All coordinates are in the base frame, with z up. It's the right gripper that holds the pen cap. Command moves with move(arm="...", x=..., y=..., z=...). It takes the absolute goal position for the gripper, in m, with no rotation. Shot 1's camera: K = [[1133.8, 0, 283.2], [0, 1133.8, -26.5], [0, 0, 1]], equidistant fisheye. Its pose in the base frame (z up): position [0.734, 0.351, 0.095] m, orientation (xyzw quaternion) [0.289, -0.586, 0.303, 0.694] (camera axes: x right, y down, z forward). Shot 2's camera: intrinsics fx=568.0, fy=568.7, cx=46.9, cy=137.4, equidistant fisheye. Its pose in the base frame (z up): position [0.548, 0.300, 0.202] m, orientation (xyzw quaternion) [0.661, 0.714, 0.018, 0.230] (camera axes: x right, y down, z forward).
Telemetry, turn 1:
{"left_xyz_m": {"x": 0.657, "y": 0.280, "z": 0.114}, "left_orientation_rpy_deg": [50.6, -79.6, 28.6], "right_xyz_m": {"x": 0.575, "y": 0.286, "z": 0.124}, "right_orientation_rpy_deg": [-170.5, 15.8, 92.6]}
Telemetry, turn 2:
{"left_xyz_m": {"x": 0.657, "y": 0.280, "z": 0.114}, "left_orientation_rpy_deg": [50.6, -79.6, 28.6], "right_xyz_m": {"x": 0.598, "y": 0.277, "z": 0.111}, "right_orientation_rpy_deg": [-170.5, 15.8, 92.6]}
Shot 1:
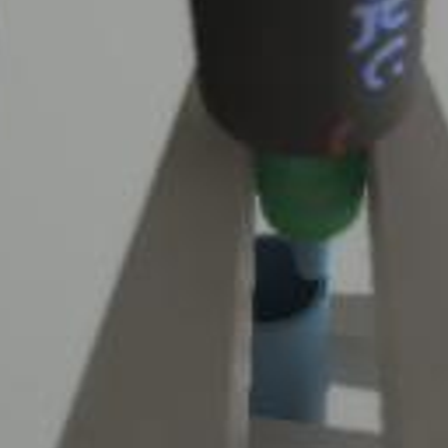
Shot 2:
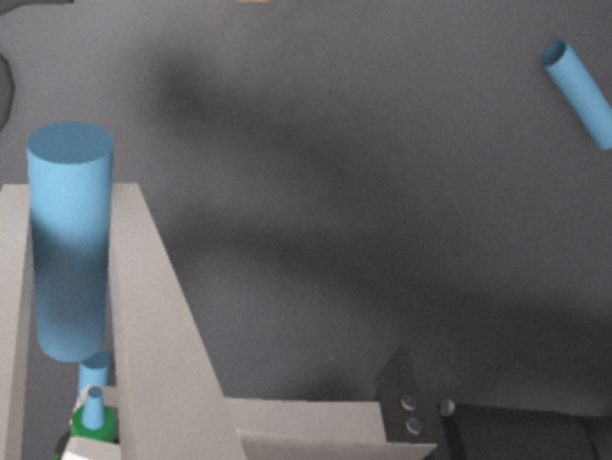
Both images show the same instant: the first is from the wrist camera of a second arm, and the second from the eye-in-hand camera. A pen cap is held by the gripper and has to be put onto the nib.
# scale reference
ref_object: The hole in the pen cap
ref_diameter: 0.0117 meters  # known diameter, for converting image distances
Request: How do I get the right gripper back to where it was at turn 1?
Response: move(arm="right", x=0.575, y=0.286, z=0.124)
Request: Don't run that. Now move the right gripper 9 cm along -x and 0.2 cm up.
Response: move(arm="right", x=0.508, y=0.277, z=0.113)
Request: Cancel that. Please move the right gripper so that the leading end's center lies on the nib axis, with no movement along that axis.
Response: move(arm="right", x=0.599, y=0.284, z=0.115)
